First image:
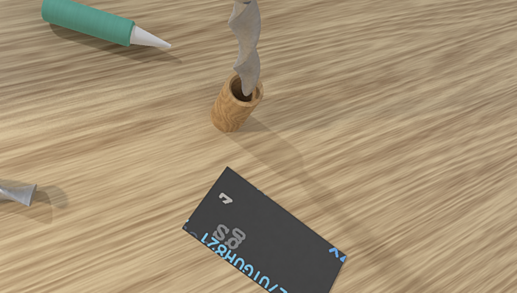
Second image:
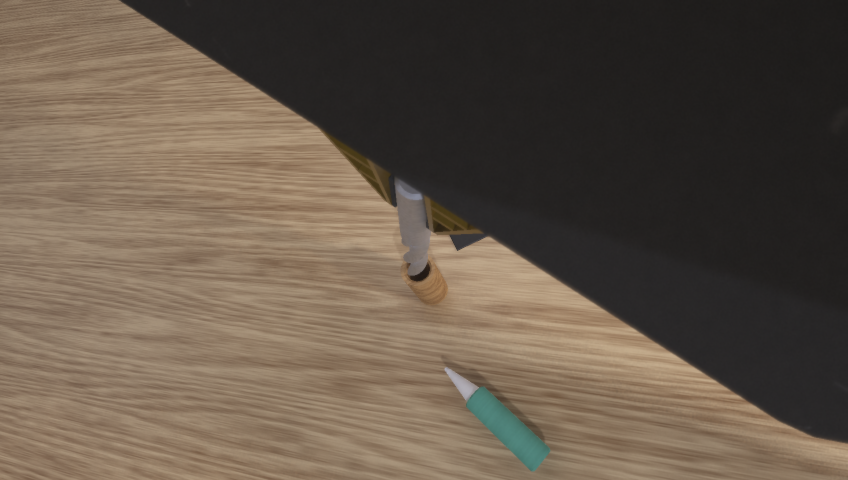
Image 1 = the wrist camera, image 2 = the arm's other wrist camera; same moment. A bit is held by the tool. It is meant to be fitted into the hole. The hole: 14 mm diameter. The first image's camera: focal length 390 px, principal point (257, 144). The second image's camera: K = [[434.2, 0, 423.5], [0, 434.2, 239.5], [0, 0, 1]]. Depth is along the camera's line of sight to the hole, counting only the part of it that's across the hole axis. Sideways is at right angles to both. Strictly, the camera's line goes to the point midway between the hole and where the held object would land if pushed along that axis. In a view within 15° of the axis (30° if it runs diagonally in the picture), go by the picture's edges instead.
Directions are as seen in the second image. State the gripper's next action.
Swing the bit's tail end 15° left and 10° up in the image, pivoting on its lower end. Then slide it straight in.
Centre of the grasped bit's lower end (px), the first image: (247, 84)
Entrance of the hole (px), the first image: (244, 88)
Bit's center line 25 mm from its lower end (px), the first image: (246, 57)
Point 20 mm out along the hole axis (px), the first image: (257, 69)
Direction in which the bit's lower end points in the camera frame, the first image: [0.00, 0.33, 0.94]
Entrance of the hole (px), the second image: (417, 268)
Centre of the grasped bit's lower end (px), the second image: (415, 266)
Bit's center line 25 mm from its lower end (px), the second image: (415, 256)
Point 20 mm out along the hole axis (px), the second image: (407, 255)
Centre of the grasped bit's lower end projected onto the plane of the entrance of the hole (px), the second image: (417, 268)
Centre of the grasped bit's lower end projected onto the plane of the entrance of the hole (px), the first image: (245, 88)
